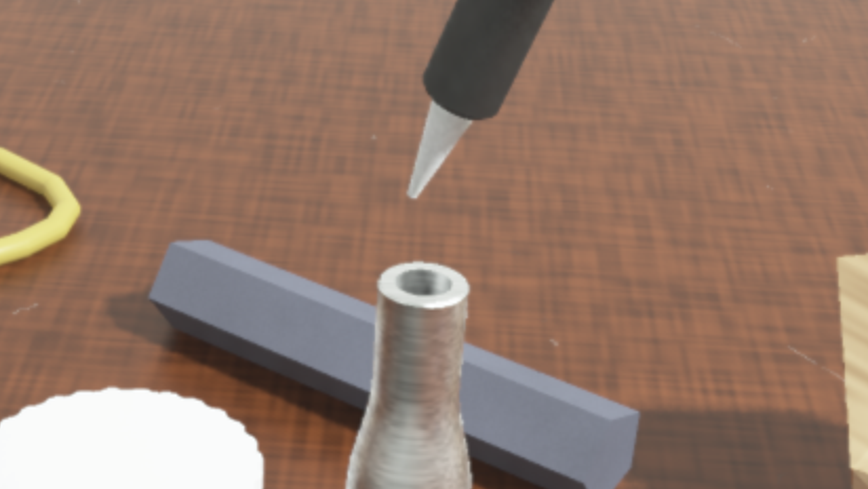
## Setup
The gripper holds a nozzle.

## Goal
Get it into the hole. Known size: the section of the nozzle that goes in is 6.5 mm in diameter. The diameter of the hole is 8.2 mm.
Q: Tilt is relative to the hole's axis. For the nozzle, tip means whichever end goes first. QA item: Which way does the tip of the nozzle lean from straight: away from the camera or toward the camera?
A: The tip leans 5° away from the camera.
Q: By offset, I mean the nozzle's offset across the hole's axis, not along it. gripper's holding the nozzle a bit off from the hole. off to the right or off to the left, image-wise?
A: to the left
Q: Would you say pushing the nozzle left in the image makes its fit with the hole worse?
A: Yes
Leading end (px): (411, 195)
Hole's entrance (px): (423, 282)
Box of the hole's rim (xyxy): [394, 269, 452, 296]
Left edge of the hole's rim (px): (394, 280)
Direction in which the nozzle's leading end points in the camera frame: [-0.38, 0.67, 0.64]
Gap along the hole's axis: 13.6 mm
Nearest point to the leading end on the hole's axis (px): (430, 193)
